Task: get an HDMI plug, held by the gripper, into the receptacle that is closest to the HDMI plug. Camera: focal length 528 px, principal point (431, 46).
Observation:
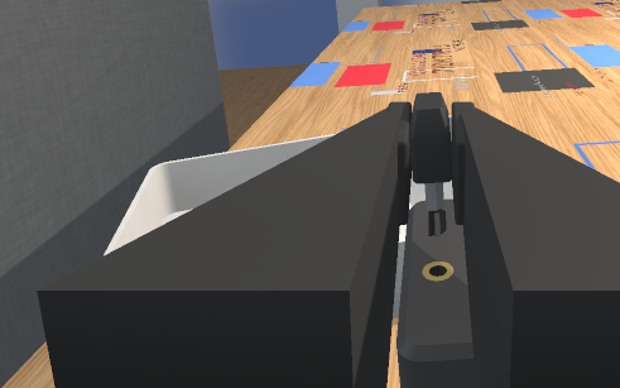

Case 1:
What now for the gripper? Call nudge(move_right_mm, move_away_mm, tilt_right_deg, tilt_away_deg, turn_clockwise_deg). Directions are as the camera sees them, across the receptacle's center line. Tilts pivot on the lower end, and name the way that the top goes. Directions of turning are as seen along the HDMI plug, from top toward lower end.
nudge(0.0, 0.0, 0, 0, 0)
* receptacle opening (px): (437, 220)
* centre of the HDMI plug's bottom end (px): (435, 197)
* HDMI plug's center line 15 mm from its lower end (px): (431, 144)
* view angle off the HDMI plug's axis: 62°
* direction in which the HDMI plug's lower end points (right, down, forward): [0.07, 0.98, 0.20]
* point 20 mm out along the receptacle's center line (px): (432, 150)
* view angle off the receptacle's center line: 60°
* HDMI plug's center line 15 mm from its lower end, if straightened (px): (431, 144)
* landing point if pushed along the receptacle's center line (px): (436, 220)
